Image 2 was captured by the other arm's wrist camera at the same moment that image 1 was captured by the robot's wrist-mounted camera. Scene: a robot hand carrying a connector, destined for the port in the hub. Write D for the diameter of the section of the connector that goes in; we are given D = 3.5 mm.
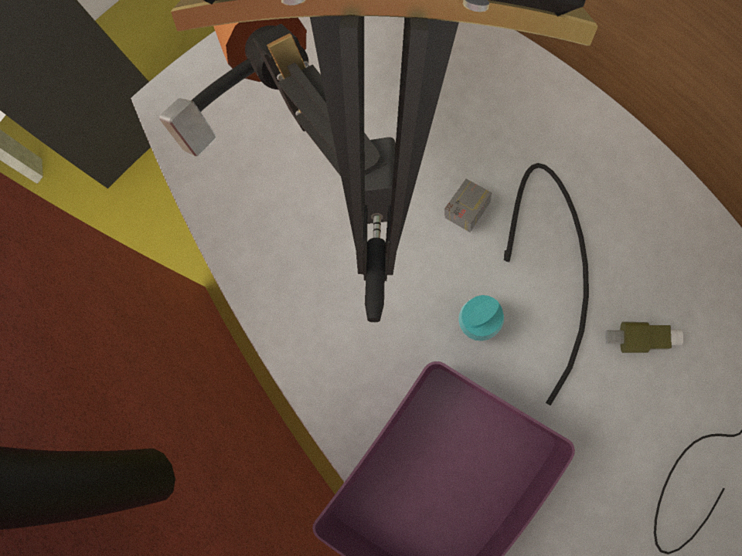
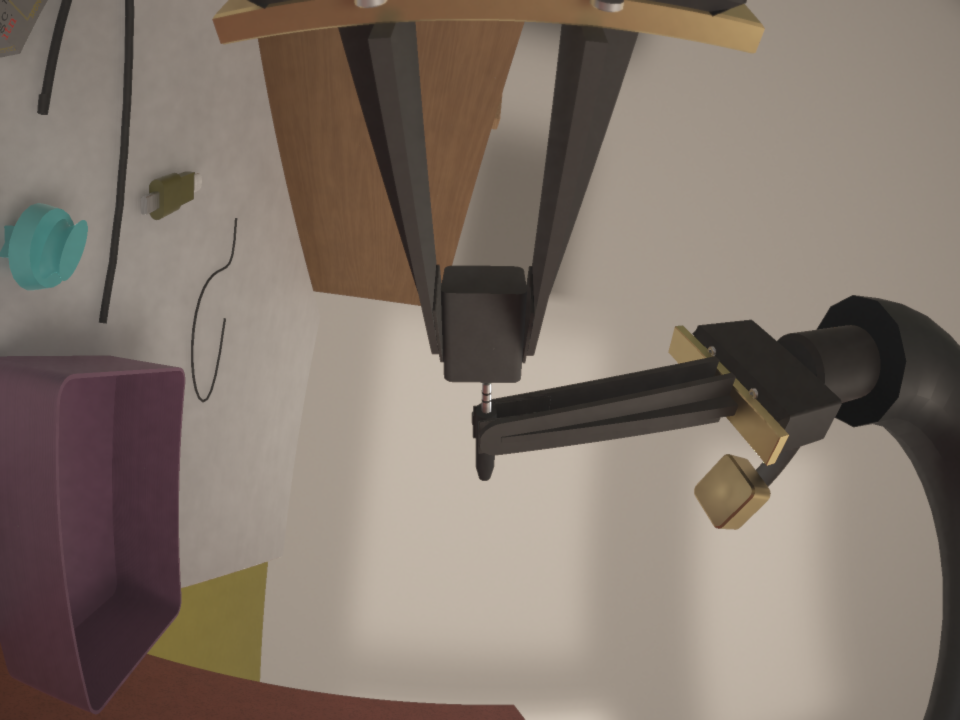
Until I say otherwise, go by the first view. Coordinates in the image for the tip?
(377, 216)

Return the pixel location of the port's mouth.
(376, 216)

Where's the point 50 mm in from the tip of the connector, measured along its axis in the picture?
(373, 319)

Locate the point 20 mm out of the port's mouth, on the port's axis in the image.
(375, 251)

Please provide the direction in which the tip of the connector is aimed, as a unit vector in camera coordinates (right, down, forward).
[0.03, -0.89, 0.46]

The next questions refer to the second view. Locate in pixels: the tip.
(486, 381)

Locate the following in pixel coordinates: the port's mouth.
(460, 369)

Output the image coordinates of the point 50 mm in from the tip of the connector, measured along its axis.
(484, 476)

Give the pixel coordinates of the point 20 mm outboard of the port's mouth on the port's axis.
(461, 413)

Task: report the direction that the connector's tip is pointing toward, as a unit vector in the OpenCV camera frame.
[0.02, -0.82, -0.57]

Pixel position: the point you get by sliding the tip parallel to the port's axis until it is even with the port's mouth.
(487, 365)

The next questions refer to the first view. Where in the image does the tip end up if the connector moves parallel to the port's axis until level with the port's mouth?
(377, 204)

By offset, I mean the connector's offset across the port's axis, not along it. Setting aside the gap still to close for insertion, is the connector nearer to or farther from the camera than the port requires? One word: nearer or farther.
nearer
